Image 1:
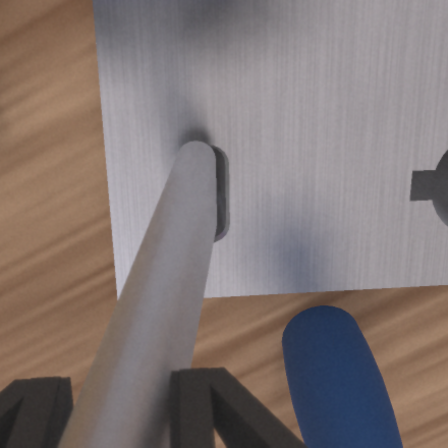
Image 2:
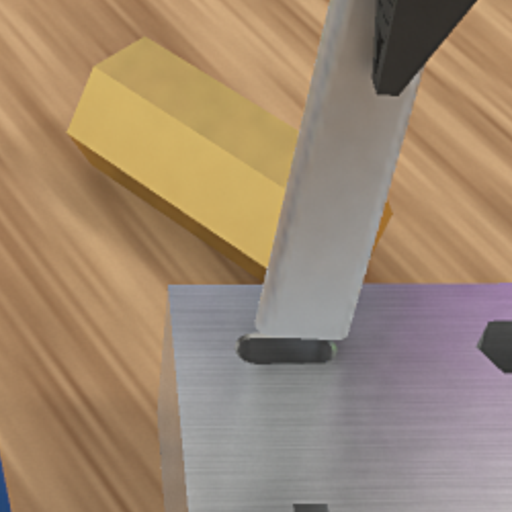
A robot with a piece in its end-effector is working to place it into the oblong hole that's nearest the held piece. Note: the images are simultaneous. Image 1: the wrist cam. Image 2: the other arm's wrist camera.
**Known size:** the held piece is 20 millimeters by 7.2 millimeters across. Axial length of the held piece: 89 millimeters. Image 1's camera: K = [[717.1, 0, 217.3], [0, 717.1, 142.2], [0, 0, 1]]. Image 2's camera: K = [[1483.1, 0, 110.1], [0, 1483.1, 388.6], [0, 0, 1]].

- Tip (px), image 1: (197, 191)
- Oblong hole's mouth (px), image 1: (206, 195)
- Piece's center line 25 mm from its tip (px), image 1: (181, 249)
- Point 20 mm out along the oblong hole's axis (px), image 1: (213, 248)
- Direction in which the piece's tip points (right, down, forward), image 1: [0.07, -0.29, 0.95]
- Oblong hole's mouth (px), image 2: (285, 348)
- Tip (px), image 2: (301, 327)
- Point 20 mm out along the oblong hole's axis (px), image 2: (297, 281)
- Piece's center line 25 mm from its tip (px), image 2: (326, 230)
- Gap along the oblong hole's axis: 4.3 mm
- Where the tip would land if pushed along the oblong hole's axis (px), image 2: (298, 341)
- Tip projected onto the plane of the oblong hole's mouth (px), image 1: (196, 181)
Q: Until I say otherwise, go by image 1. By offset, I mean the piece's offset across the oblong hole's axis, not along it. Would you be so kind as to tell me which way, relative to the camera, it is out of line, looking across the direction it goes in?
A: Toward the camera
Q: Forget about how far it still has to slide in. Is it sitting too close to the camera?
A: Yes
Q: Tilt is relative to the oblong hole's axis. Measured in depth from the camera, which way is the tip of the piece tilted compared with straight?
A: Away from the camera
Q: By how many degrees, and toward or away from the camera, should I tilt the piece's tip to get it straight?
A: 6 degrees, toward the camera.
